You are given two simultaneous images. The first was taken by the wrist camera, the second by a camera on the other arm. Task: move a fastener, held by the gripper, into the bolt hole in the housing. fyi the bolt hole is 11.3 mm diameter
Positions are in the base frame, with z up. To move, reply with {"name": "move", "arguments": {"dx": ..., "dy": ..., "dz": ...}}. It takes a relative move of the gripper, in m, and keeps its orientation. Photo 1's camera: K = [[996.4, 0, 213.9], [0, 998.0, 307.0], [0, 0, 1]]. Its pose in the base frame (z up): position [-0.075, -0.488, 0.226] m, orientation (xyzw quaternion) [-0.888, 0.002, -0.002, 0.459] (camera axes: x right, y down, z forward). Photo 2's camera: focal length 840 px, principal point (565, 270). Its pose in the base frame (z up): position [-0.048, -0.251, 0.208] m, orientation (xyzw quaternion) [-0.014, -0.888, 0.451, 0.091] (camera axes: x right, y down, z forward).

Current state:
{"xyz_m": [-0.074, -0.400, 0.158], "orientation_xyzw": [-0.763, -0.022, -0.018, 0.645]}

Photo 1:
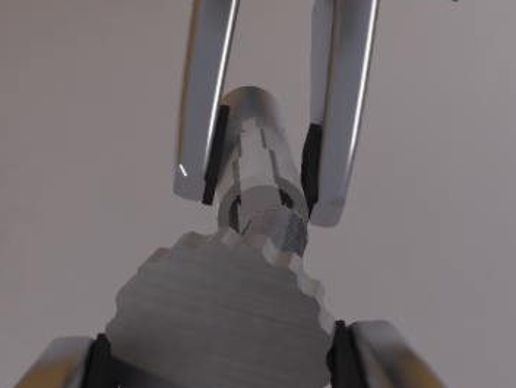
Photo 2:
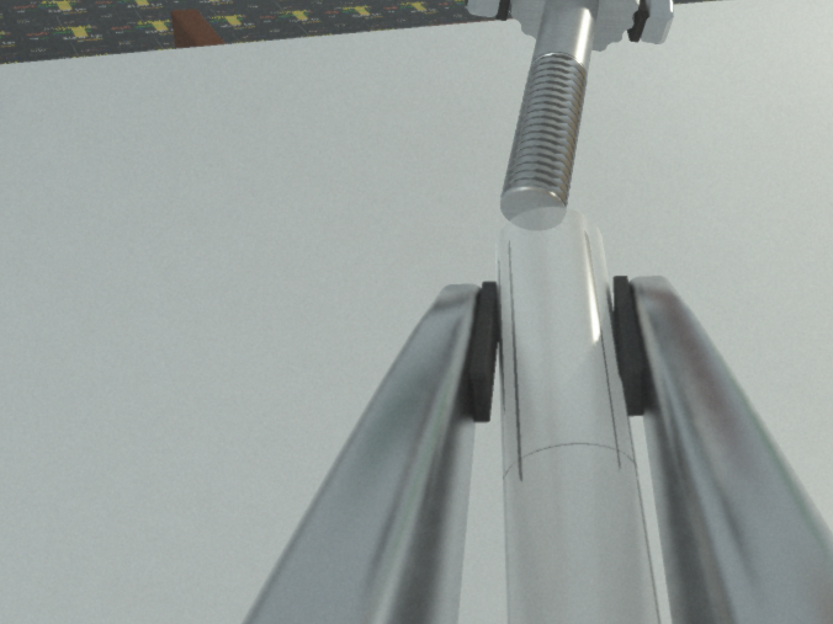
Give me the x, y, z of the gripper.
[-0.074, -0.400, 0.158]
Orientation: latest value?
[-0.763, -0.022, -0.018, 0.645]
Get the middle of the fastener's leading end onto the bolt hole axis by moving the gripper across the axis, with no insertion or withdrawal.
{"name": "move", "arguments": {"dx": -0.002, "dy": 0.000, "dz": 0.000}}
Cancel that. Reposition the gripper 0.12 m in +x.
{"name": "move", "arguments": {"dx": 0.120, "dy": 0.000, "dz": 0.000}}
